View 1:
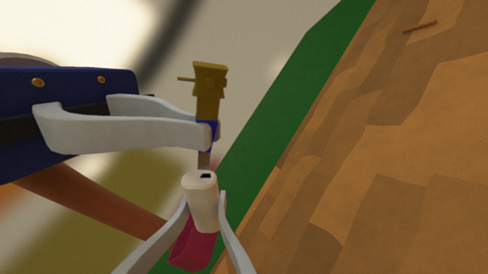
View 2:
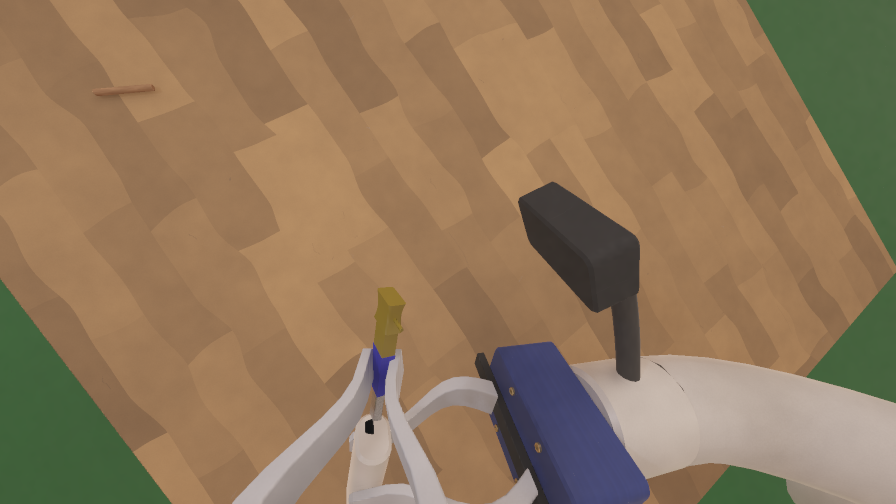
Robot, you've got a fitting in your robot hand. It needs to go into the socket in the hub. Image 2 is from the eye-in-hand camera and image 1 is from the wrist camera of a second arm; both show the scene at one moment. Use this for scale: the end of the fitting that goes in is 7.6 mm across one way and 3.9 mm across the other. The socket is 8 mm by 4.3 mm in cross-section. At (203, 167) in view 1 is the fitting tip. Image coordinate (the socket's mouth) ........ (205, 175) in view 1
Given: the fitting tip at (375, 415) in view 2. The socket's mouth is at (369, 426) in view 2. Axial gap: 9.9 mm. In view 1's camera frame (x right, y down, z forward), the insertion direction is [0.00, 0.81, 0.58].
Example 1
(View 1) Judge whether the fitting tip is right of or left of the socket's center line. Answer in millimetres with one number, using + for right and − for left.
-1
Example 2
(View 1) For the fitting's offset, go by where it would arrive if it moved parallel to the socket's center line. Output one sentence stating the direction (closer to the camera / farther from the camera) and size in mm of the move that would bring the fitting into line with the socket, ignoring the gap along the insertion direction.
Move it 1 mm farther from the camera.
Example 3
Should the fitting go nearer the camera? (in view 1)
No
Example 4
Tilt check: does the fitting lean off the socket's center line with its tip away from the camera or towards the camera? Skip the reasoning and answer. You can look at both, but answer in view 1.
Away
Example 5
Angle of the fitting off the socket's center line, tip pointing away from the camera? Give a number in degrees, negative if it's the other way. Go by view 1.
3.7
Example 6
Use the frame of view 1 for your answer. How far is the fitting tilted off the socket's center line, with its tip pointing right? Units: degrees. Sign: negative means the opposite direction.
-10.4
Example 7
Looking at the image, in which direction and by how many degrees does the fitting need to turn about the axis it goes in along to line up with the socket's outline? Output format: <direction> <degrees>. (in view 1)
clockwise 13.6
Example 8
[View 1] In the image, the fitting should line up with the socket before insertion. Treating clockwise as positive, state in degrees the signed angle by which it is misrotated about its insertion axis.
-13.6°
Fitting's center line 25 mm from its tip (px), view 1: (205, 138)
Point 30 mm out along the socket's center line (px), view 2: (376, 389)
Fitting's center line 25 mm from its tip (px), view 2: (380, 374)
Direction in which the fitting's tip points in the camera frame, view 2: [-0.18, 0.93, 0.33]
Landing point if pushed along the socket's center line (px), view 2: (372, 426)
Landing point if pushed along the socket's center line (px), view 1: (205, 177)
